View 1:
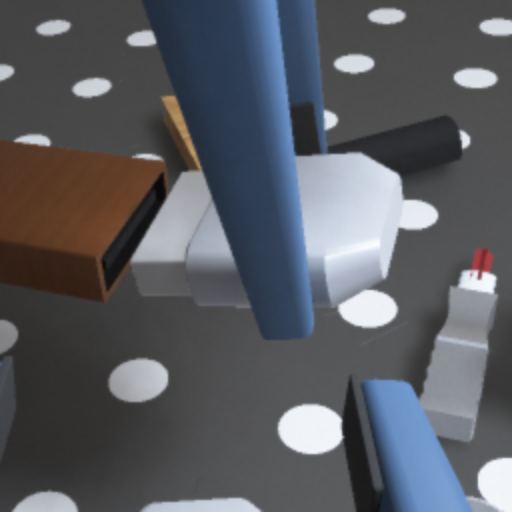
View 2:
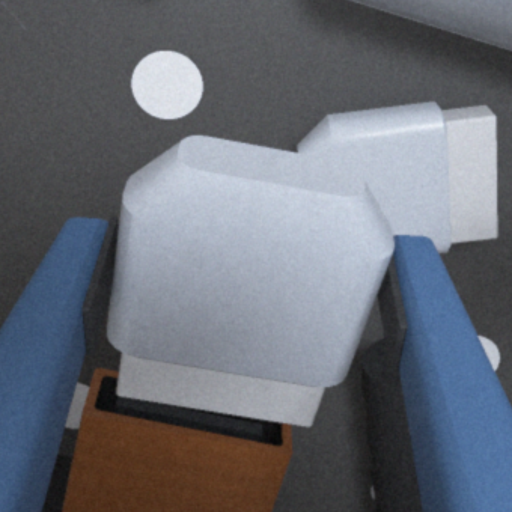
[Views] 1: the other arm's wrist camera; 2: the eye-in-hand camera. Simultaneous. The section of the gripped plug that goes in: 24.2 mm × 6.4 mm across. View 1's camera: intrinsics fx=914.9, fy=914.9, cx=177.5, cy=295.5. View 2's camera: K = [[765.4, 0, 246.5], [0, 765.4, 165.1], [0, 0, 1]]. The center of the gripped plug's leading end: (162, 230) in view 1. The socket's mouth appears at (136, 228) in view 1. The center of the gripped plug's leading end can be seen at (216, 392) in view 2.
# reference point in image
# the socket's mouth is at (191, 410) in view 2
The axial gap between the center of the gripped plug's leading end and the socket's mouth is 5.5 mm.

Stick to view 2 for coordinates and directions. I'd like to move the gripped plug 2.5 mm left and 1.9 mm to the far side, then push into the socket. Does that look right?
Not yet. Tilt the gripped plug's rear end 10 degrees to the far side, pivoting on its leading end. Then make that move, and push it straight in.
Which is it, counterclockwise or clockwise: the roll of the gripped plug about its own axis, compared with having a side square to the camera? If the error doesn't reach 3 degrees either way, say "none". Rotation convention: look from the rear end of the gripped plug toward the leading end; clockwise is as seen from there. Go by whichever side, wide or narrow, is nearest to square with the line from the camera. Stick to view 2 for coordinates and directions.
Counterclockwise
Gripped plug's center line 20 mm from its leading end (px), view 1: (289, 227)
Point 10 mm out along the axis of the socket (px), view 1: (196, 238)
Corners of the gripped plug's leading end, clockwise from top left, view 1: (181, 170), (191, 204), (140, 297), (128, 261)
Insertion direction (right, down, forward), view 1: [-0.93, -0.17, 0.33]
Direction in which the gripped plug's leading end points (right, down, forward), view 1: [-0.92, -0.01, 0.40]
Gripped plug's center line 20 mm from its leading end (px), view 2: (245, 272)
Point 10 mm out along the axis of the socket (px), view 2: (208, 348)
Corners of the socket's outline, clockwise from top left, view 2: (103, 374), (281, 411), (283, 447), (93, 409)
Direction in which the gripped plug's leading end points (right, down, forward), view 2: [-0.18, 0.82, 0.54]
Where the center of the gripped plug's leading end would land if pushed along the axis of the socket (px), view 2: (206, 425)
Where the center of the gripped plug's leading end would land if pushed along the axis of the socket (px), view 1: (129, 225)
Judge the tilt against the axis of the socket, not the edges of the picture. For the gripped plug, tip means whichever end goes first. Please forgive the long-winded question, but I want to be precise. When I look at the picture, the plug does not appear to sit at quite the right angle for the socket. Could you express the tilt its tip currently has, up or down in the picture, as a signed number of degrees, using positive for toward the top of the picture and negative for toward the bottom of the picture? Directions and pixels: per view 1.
-9°
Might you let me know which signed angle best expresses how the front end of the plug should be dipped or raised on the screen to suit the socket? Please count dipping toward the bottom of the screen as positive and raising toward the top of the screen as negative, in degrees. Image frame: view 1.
-9°
